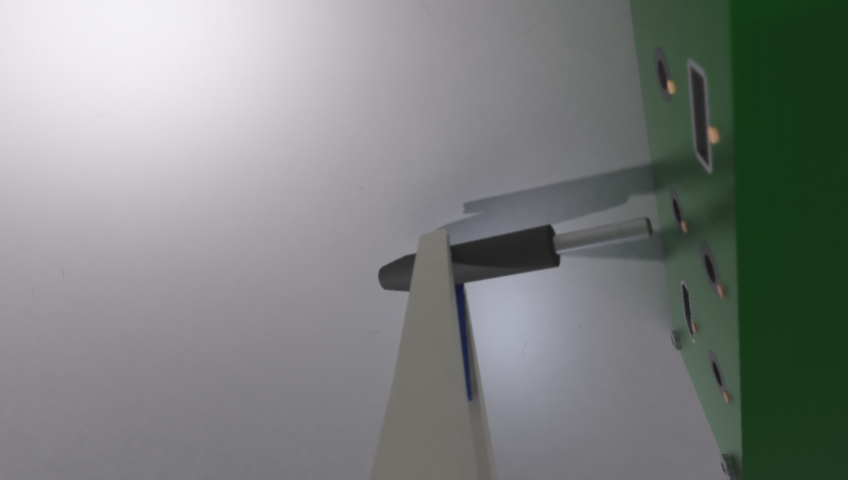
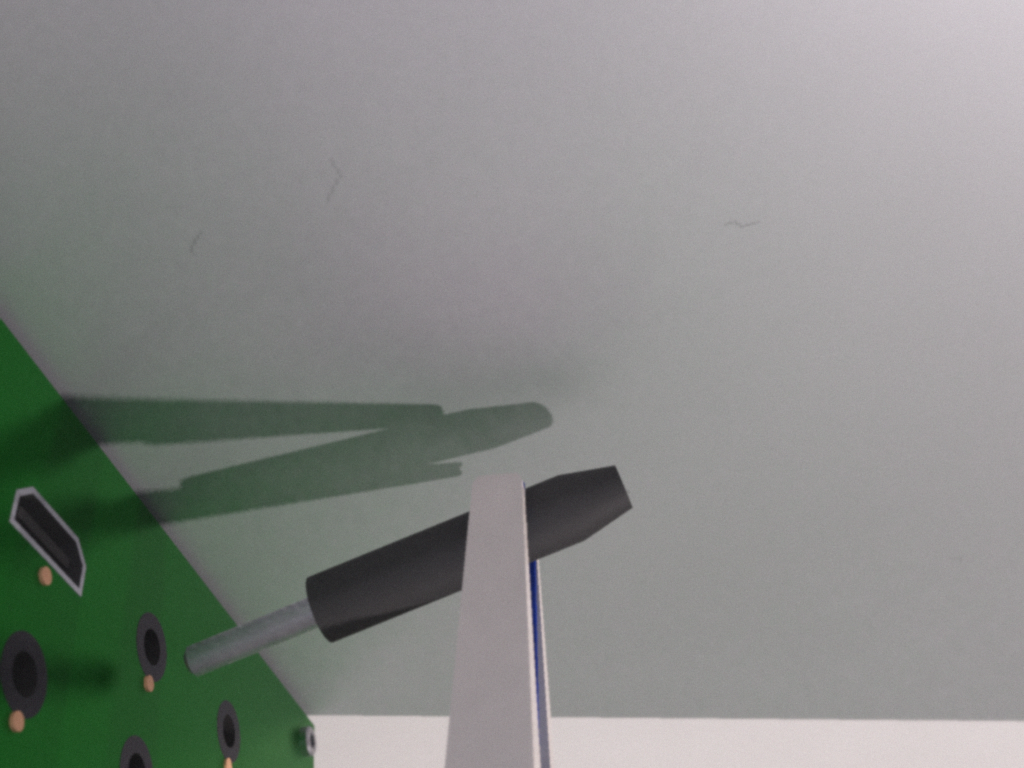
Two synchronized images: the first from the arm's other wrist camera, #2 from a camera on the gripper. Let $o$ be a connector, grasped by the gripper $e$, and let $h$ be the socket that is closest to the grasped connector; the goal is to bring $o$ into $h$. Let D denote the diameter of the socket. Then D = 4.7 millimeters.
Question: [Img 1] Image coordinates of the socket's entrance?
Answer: (677, 210)
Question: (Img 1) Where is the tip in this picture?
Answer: (651, 226)
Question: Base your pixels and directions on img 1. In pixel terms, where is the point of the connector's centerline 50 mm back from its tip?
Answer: (416, 272)
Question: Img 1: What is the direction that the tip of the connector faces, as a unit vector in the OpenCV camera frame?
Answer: [0.86, -0.20, -0.47]
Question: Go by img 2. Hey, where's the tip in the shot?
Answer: (189, 662)
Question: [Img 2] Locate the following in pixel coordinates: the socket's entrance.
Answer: (151, 646)
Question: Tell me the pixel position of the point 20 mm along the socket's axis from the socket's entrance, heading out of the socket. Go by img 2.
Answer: (302, 618)
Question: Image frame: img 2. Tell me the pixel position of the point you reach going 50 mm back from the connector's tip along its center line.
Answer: (557, 513)
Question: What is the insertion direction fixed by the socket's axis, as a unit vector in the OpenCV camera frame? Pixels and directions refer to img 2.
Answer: [-0.98, 0.20, 0.09]
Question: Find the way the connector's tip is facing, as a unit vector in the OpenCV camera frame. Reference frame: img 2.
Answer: [-0.92, 0.38, 0.04]
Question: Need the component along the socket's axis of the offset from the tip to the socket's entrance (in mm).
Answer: 5 mm
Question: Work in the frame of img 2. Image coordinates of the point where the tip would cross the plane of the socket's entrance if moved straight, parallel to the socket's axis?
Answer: (149, 670)
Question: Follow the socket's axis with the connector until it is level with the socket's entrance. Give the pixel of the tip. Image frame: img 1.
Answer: (682, 219)
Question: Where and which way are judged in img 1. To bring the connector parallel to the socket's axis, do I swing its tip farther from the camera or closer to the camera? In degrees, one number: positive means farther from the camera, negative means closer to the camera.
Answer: 11
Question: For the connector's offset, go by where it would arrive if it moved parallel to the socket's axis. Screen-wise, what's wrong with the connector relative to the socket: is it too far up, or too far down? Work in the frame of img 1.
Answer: It's too far down on the screen.
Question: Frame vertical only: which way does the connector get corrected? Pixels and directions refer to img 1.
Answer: Toward the top
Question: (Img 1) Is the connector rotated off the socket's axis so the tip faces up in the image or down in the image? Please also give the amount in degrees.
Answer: down, 2°
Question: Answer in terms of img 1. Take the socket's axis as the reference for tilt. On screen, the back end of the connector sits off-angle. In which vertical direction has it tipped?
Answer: Up
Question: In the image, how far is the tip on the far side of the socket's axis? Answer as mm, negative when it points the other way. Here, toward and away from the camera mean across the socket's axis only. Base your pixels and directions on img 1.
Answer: -3
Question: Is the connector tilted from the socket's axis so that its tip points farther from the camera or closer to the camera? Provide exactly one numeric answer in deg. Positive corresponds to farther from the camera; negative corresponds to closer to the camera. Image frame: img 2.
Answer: -1
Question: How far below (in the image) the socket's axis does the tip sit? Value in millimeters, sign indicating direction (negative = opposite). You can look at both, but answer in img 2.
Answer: 3
